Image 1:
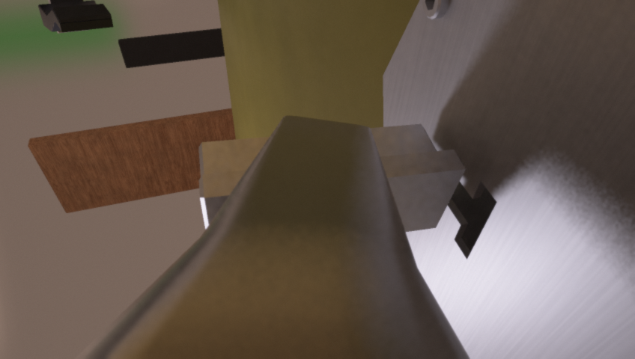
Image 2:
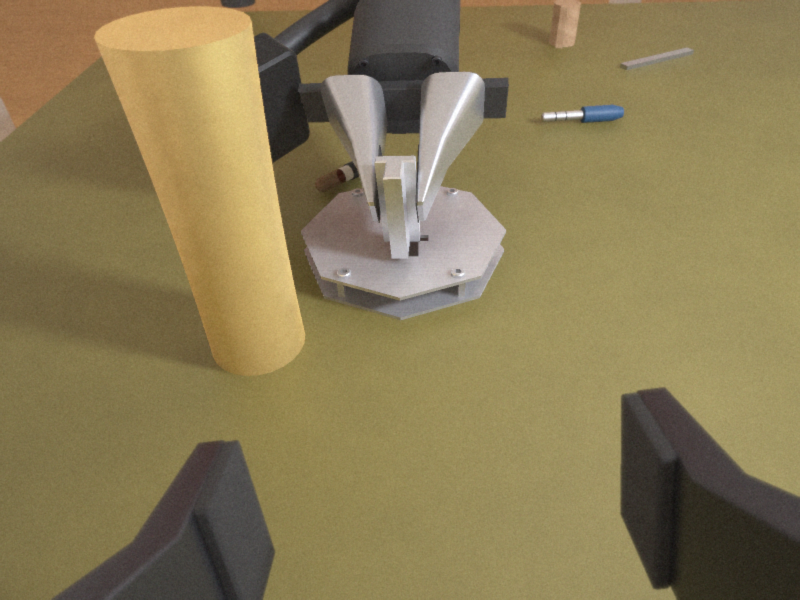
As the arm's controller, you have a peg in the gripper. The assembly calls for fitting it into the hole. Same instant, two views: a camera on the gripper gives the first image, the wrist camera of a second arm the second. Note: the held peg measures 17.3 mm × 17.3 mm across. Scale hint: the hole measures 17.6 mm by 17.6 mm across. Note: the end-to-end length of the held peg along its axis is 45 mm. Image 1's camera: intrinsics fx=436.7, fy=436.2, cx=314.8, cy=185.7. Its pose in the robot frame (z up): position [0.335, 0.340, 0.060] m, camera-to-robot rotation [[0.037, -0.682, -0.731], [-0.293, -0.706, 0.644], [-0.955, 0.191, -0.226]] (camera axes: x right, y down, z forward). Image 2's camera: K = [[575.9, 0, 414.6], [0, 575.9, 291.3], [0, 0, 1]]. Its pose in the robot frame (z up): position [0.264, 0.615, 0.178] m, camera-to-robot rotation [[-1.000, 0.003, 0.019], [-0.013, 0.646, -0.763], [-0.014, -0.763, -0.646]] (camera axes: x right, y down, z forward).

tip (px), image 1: (434, 166)
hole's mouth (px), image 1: (456, 198)
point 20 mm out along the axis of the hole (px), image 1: (363, 219)
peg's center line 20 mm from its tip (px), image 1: (337, 177)
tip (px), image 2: (401, 247)
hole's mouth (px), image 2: (410, 245)
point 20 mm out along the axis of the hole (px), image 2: (409, 210)
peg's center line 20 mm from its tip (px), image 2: (398, 213)
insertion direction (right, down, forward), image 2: [0.01, 0.76, 0.65]
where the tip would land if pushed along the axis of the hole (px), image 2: (401, 252)
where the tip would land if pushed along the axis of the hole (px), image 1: (448, 164)

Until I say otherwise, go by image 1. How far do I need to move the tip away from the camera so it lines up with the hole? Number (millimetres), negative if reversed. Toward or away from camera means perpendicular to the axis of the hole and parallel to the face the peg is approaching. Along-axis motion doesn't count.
-0.3

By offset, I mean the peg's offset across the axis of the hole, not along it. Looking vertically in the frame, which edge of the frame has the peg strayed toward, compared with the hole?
The top edge

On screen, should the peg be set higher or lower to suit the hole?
lower

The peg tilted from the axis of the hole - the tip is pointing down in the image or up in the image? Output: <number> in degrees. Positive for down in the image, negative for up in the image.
5

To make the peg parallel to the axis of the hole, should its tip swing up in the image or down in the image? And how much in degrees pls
5 degrees up

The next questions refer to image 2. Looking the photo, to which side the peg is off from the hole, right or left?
Left

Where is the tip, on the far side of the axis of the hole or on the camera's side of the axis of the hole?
camera's side

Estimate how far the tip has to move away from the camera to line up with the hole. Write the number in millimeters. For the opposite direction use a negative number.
5.6
